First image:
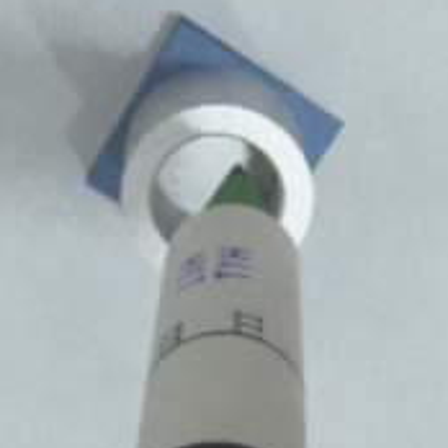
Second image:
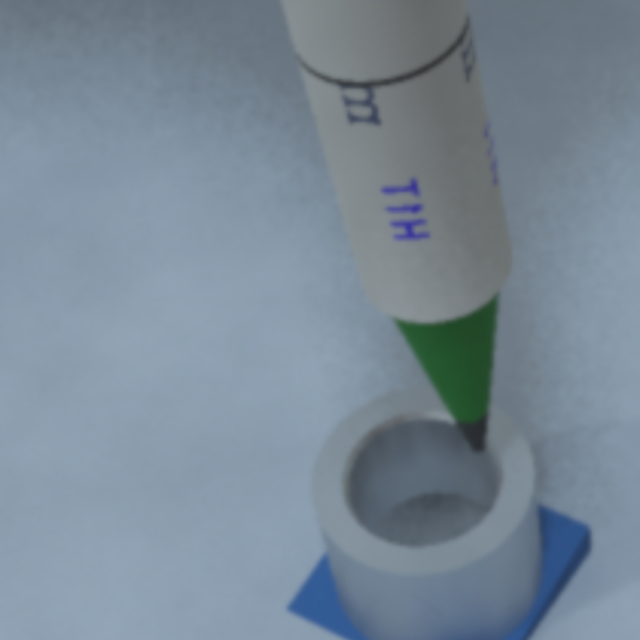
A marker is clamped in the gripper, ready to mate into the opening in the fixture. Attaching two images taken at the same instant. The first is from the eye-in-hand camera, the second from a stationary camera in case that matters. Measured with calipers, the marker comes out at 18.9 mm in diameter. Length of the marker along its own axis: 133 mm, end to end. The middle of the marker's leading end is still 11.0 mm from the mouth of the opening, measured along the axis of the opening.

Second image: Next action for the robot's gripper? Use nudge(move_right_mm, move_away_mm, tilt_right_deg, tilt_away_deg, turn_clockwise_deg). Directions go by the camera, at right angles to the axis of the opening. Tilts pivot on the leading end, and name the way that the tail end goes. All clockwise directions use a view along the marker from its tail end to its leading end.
nudge(-8.6, 4.0, 3, -4, 0)
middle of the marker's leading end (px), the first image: (238, 168)
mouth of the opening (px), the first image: (217, 199)
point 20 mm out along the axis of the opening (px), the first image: (220, 241)
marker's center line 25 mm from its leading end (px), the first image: (234, 232)
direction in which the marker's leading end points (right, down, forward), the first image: [-0.01, -0.52, 0.85]
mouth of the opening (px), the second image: (421, 477)
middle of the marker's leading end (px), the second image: (478, 447)
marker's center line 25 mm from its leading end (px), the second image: (451, 329)
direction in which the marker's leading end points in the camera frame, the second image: [0.19, 0.65, 0.73]
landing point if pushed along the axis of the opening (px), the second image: (484, 491)
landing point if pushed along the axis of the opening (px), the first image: (235, 148)
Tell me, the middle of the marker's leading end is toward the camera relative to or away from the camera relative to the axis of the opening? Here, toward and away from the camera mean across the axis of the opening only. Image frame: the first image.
toward
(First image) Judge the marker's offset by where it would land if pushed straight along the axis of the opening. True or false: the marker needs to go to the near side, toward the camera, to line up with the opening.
False
